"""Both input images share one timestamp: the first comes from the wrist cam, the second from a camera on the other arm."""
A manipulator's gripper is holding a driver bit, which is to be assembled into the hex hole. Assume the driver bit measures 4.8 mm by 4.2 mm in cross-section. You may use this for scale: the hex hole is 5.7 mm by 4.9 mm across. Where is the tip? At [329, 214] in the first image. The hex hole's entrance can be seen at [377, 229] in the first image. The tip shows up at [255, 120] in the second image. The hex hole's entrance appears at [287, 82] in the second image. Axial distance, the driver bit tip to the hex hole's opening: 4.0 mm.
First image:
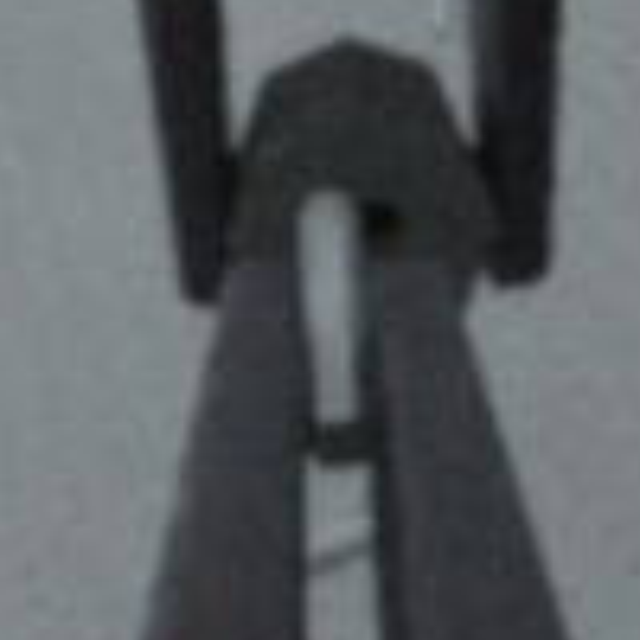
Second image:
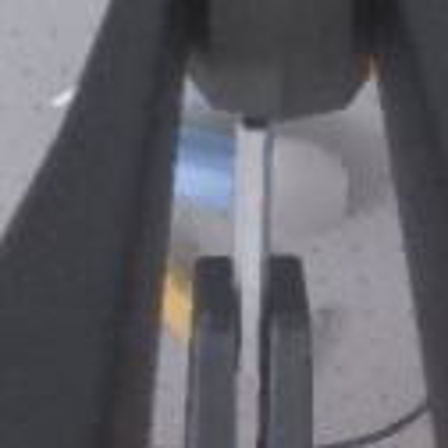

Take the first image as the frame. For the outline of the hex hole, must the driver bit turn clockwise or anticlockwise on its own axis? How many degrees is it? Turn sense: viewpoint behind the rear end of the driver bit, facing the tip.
Hard to tell from this view: somewhere between 17 degrees clockwise and 12 degrees anticlockwise. A closer look or another angle would help.
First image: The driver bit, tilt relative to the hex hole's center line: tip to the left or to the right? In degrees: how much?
right, 1 degree
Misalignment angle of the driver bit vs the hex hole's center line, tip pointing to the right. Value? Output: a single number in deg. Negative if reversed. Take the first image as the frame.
1
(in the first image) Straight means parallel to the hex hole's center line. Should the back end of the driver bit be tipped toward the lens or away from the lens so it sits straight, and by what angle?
Toward the lens, 3°
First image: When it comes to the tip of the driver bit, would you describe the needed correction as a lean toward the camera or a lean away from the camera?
Away
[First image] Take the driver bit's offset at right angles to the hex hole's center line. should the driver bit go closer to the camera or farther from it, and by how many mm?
farther from the camera, 3.2 mm
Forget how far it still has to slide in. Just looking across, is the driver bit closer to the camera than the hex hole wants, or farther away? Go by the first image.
closer
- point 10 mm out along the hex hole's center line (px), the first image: [383, 266]
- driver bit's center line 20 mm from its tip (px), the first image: [333, 307]
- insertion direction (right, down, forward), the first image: [-0.01, -0.35, 0.94]
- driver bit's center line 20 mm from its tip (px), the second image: [251, 245]
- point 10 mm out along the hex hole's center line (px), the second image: [286, 150]
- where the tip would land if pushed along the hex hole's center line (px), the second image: [254, 93]
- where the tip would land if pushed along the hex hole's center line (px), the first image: [328, 200]
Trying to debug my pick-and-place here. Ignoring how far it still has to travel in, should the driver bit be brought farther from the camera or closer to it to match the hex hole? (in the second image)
Farther
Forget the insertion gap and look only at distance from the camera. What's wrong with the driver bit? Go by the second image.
Too close to the camera.
